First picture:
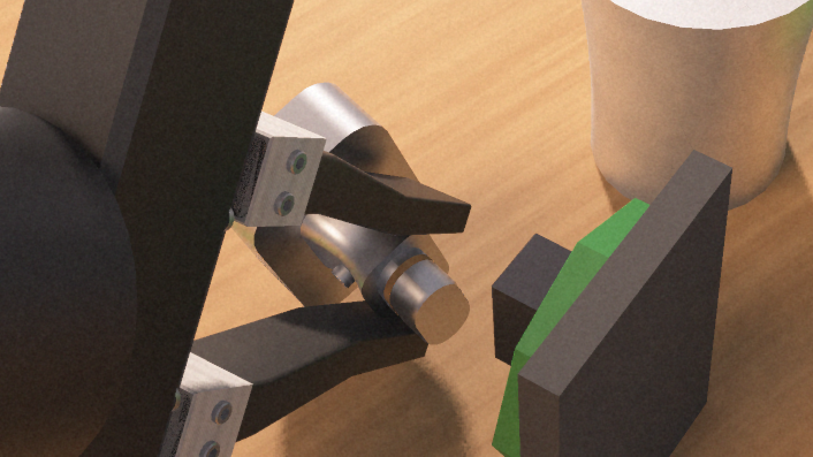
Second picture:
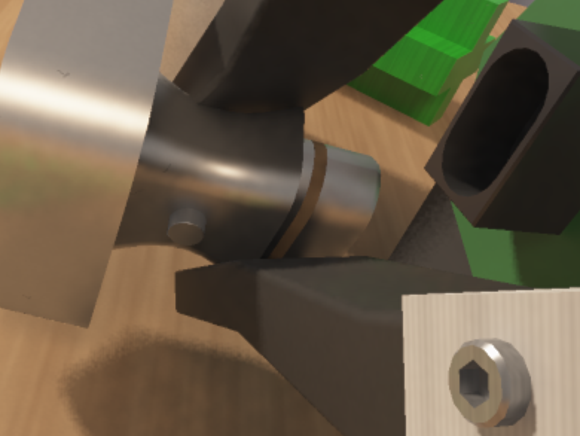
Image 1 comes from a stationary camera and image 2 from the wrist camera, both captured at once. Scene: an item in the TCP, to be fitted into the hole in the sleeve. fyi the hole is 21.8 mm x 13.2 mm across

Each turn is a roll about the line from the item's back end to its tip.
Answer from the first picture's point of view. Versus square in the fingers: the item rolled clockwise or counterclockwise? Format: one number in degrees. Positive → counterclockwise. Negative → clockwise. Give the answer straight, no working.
-30.7

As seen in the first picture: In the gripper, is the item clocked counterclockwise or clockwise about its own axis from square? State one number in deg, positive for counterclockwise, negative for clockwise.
-30.7

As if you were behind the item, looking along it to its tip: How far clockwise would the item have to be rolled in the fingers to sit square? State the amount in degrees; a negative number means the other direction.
30.7
